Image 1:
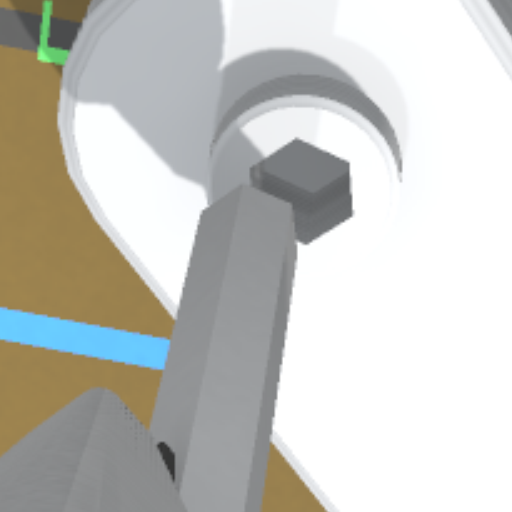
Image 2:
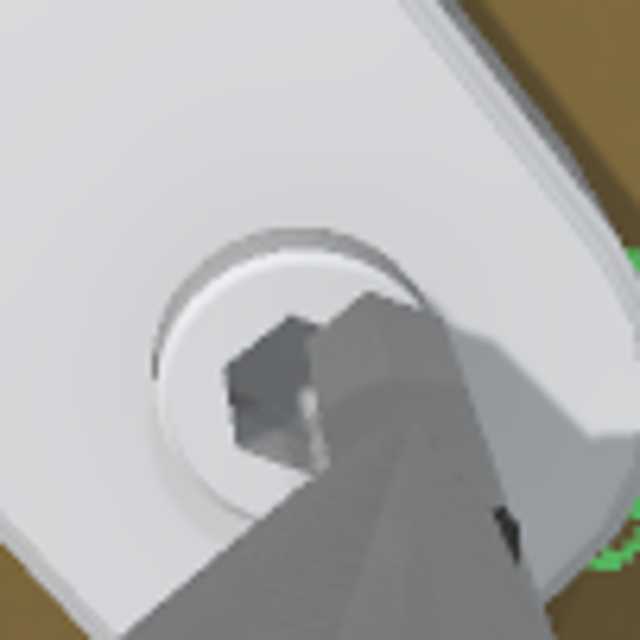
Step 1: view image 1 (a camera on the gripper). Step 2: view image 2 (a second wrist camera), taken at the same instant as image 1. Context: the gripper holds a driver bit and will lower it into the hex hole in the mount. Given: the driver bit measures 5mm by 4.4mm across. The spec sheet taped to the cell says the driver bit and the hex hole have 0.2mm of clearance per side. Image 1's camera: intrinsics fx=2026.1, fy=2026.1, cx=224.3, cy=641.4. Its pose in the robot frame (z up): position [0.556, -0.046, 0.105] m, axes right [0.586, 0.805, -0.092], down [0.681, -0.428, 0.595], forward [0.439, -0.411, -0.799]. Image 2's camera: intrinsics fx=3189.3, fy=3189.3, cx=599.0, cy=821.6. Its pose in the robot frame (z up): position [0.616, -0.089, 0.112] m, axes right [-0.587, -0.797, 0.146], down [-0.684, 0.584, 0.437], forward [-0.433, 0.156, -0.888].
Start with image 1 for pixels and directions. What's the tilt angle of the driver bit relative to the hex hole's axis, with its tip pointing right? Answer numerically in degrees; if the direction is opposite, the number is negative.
0.0
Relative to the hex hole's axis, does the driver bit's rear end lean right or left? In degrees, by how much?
0.0°
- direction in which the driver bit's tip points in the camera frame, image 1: [0.09, -0.59, 0.80]
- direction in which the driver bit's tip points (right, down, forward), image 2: [-0.15, -0.44, 0.89]
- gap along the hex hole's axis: 1.3 mm
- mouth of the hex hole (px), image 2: [304, 397]
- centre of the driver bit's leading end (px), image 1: [250, 229]
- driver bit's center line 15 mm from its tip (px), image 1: [220, 384]
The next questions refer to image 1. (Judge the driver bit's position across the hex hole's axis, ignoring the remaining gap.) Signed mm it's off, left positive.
2.1 mm
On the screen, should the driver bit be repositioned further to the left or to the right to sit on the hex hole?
It should be repositioned further to the right.
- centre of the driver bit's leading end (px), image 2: [379, 364]
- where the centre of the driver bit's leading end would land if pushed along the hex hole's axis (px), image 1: [252, 217]
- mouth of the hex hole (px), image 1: [301, 192]
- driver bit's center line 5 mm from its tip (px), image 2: [394, 415]
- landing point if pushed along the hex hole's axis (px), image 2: [376, 351]
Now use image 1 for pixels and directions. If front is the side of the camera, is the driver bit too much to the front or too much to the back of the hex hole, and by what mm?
Too much to the back, 1.7 mm.
